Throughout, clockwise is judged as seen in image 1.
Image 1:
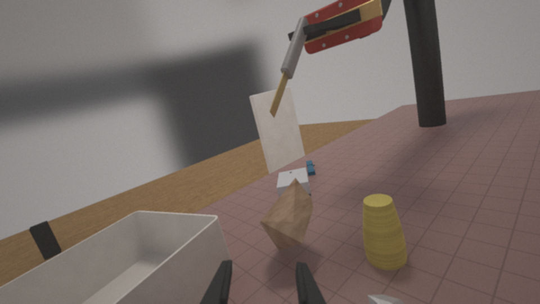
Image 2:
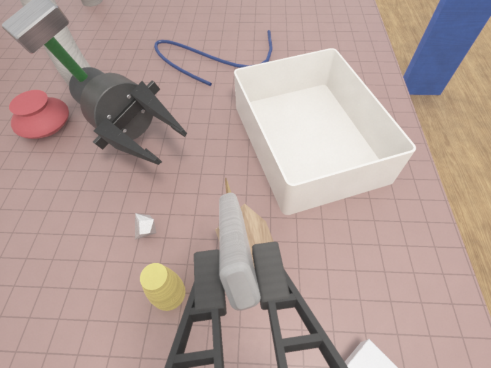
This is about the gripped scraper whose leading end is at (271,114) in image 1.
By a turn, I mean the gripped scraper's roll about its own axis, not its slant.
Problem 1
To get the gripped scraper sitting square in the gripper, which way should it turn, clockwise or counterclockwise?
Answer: Counterclockwise
